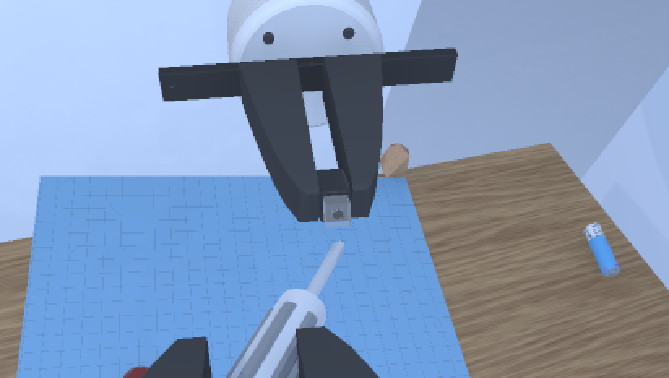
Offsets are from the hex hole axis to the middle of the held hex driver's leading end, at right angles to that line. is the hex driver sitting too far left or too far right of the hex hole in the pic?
too far left

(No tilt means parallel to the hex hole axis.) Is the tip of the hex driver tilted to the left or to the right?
The tip is tilted to the right.

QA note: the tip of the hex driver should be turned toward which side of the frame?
Left

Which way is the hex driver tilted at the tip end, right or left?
Right
